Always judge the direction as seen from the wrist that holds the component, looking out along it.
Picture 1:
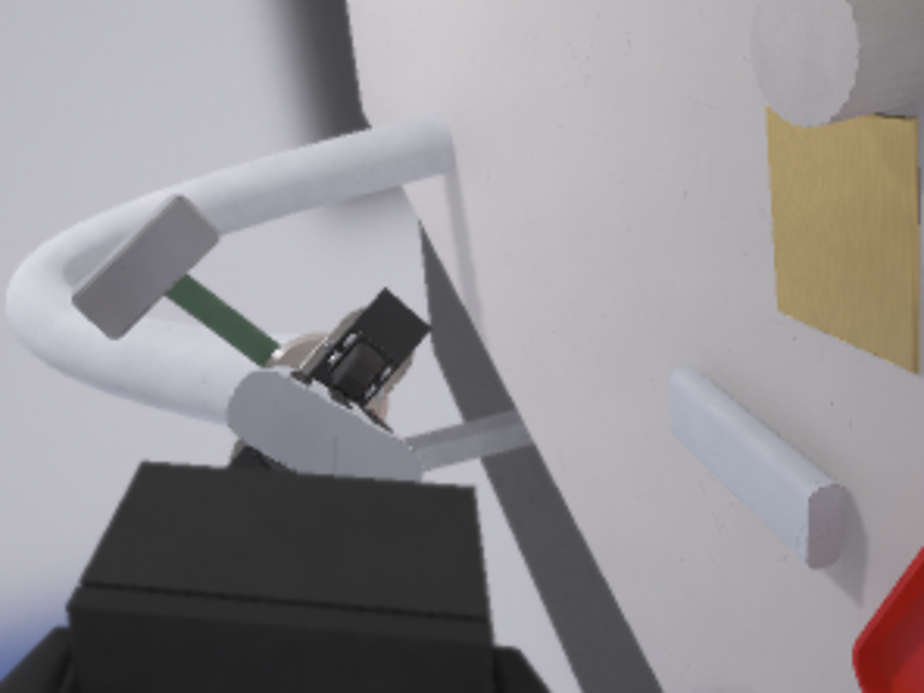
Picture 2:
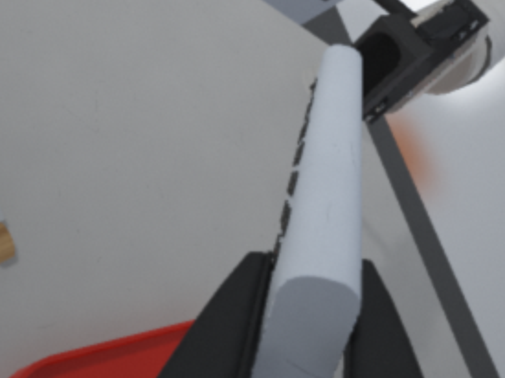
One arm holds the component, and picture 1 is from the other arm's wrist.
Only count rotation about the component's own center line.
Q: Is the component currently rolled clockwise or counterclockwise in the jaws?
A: clockwise
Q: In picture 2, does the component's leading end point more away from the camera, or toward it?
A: away
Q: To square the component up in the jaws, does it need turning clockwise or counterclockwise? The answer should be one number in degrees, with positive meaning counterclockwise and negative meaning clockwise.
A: +12
